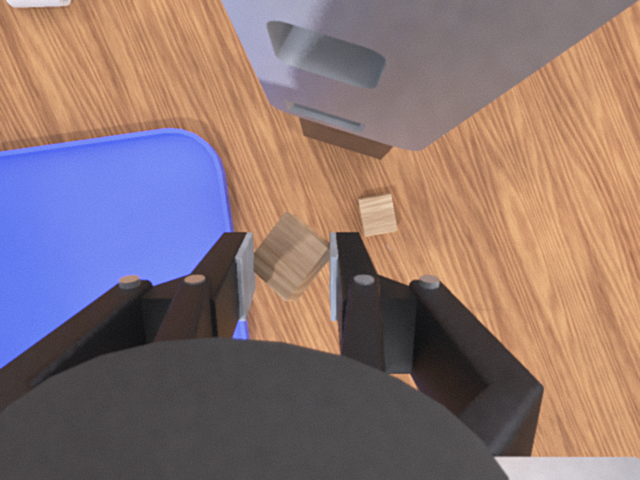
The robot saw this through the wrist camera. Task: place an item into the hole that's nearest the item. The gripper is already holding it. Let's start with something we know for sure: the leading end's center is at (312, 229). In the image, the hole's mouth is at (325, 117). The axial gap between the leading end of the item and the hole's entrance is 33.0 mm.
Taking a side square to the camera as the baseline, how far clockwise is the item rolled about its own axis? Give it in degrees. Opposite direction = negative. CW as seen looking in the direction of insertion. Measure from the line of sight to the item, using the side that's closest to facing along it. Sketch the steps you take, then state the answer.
Across its leading end, its midline runs from (293, 214) to (331, 245)
Square to the camera, that would run from (290, 213) to (333, 246)
So it's rolled about 23° anticlockwise
=> -23
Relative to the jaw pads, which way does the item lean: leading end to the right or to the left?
right
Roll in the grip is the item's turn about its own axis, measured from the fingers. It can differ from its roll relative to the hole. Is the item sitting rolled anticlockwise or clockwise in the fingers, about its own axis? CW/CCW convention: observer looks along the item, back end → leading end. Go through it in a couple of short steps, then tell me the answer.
Across its leading end, its midline runs from (293, 214) to (331, 245)
Square in the fingers, that would run from (290, 213) to (333, 245)
So it's rolled about 26° anticlockwise
=> anticlockwise
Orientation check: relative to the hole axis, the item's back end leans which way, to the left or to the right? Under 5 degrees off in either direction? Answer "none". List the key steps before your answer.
Leading end at (312, 229)
20 mm back along its center line: (275, 277)
If it were straight, that would be at (294, 288)
The difference has a component of 21.1 px to the left
At about 3.05 px/mm, that's 21.1 / 3.05 = 6.9 mm
Its back end leans asin(6.9 / 20) = 20° that way, so its leading end points to the right
=> left
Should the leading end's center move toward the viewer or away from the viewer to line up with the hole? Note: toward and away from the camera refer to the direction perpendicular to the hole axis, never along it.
toward
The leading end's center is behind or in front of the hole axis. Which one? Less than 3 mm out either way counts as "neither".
behind
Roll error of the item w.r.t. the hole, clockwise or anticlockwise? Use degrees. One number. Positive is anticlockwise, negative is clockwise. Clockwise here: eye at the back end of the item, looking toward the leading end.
23
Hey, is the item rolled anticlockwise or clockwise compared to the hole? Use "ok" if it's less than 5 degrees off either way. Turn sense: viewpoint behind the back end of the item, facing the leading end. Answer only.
anticlockwise
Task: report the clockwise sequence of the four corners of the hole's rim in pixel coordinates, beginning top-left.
(289, 102), (360, 124), (358, 131), (292, 110)
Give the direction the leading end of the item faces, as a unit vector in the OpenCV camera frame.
[0.61, -0.79, -0.11]
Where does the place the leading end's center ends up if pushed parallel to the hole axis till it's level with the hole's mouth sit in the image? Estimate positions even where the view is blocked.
(342, 131)
